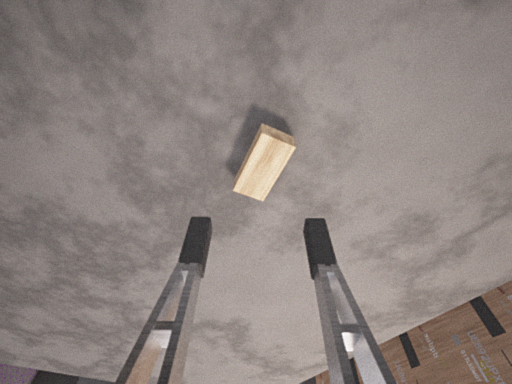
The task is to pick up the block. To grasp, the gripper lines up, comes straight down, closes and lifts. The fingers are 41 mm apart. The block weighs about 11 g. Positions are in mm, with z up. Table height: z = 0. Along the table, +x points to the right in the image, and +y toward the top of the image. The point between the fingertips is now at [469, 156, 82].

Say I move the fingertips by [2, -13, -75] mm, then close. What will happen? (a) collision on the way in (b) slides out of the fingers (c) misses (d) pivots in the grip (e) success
e

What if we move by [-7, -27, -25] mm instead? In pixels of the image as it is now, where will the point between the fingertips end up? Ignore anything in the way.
[246, 226]

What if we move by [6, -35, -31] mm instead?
[267, 229]

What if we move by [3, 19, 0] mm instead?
[266, 190]

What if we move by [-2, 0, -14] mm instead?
[253, 203]

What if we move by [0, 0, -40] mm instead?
[258, 174]

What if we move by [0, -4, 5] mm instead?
[257, 238]

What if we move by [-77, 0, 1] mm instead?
[84, 224]

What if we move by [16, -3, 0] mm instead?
[292, 229]
